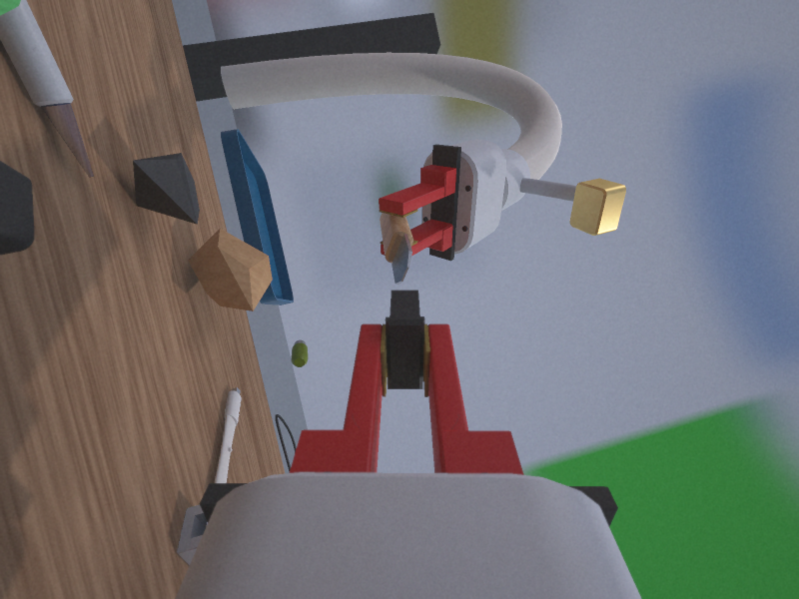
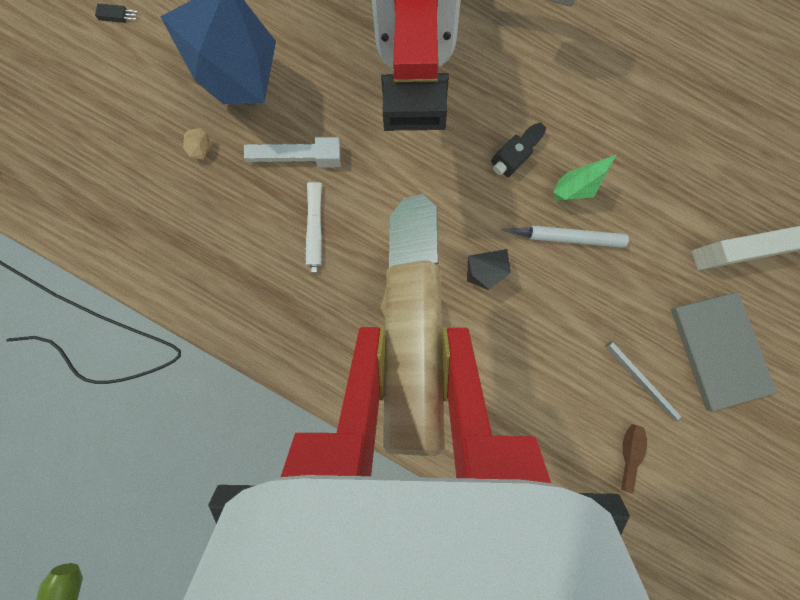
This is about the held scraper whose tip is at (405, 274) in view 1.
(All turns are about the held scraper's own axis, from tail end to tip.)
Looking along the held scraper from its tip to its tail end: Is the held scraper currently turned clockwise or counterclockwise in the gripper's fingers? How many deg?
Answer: Clockwise, 22°

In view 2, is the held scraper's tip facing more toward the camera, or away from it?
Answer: Away

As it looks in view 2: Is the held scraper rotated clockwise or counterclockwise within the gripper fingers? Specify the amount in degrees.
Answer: Counterclockwise, 22°

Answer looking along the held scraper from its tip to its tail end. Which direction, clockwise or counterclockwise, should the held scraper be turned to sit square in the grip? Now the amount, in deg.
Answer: Counterclockwise, 22°

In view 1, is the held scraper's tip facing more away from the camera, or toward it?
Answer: Toward

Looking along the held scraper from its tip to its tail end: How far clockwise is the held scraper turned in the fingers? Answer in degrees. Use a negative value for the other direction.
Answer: 22
